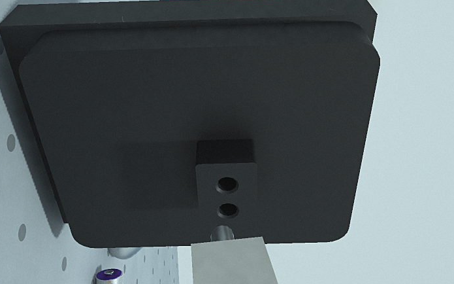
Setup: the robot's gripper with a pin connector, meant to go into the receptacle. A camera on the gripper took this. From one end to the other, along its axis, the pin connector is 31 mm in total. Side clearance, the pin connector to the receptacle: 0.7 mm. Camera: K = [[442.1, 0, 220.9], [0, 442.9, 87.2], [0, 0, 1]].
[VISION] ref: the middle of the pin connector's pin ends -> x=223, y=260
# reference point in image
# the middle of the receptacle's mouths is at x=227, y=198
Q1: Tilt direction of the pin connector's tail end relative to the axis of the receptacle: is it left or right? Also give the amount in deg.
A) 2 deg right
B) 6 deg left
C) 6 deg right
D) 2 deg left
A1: C
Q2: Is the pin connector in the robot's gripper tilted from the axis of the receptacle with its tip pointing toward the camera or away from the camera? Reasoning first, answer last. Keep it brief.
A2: If it were straight, the pin connector would be seen about 54° from end-on
It's seen about 36° from end-on
Its tail end leans 54 - 36 = 18° toward the camera, so its tip points away from the camera
=> away
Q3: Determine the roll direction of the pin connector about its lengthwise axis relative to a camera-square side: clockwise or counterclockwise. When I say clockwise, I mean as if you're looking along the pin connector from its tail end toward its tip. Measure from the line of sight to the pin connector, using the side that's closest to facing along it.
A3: clockwise
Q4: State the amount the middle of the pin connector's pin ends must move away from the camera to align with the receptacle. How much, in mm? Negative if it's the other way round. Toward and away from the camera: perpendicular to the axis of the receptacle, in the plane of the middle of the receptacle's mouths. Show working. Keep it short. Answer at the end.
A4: Tip at x=223, y=260, receptacle at x=227, y=198
Gap along the axis ≈ 43.4 mm
Pushed straight in, it lands at x=221, y=131
Its miss has a component of 66.8 px toward the camera
Scale that way ≈ 2.37 px/mm
Offset = 66.8 / 2.37 = 28.2 mm
=> 28.2
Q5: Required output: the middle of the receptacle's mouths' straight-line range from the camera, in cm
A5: 15.1 cm
